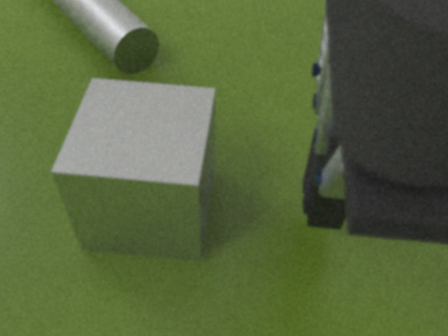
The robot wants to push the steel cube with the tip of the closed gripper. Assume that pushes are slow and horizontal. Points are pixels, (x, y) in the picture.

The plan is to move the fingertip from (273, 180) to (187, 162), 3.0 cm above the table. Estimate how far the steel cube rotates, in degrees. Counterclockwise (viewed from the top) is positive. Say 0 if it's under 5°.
0

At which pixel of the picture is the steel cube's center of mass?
(147, 170)

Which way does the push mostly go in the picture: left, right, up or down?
left
